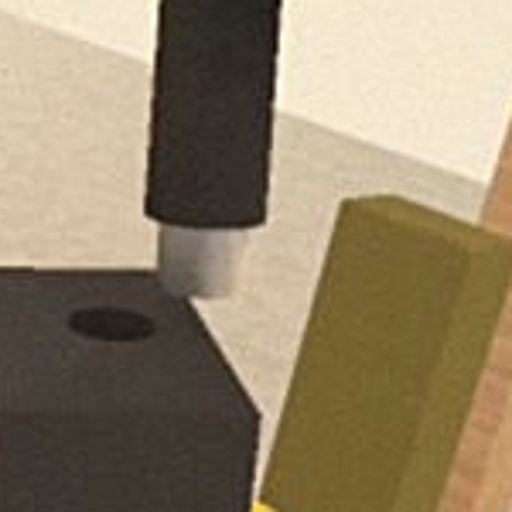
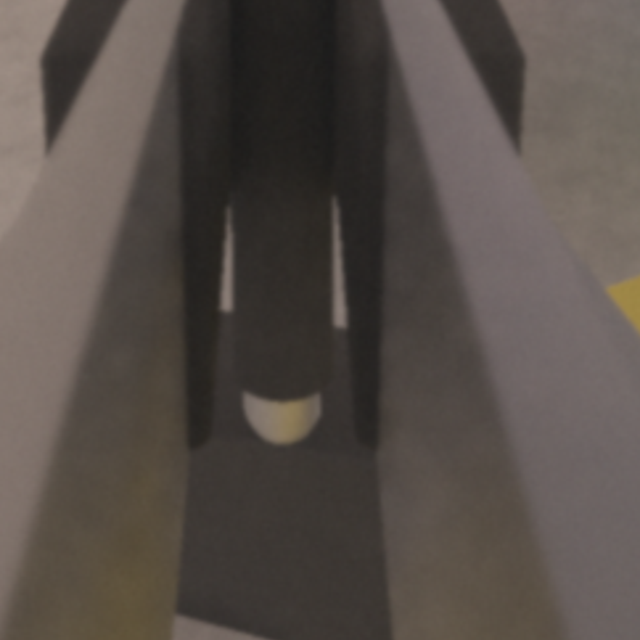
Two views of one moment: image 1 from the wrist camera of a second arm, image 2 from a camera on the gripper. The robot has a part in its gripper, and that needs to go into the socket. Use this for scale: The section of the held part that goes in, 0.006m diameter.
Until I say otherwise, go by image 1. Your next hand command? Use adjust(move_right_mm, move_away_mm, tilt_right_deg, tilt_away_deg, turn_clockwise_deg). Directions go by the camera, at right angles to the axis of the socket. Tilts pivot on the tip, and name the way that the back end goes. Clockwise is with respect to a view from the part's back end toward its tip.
adjust(-5.6, -3.1, 1, -4, 0)
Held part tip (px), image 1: [199, 289]
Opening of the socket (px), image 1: [111, 324]
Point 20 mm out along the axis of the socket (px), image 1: [133, 32]
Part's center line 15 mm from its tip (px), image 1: [214, 71]
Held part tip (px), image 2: [282, 422]
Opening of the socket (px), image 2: [288, 390]
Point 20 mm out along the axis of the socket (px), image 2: [271, 178]
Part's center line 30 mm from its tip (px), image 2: [282, 77]
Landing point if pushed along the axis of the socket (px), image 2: [284, 442]
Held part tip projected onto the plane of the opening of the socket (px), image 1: [196, 316]
